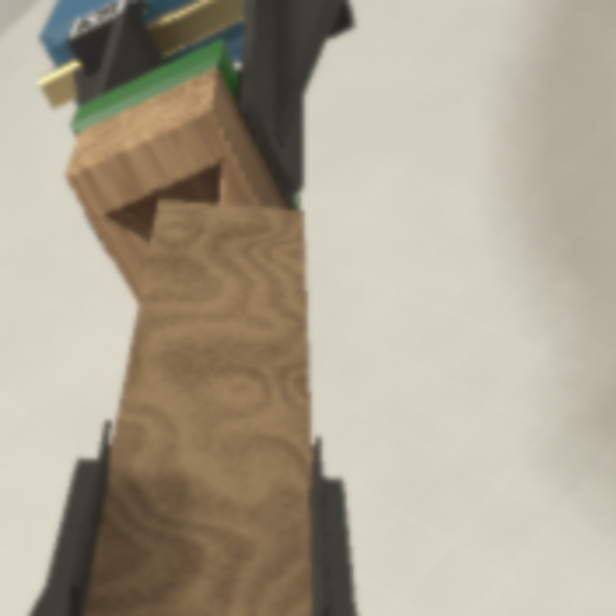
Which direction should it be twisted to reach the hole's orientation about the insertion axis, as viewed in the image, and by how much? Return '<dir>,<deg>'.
counterclockwise,29.9
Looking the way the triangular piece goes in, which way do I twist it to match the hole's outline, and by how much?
Counterclockwise, 29.9°
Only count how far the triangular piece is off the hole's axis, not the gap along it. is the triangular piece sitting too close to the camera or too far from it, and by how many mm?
too close to the camera, 7.9 mm
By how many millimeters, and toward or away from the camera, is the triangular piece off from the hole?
7.9 mm toward the camera.
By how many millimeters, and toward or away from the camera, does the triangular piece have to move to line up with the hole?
7.9 mm away from the camera.
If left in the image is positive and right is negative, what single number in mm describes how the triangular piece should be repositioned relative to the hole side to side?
+8.6 mm
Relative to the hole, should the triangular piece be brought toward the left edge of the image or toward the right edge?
It should be brought toward the left edge.
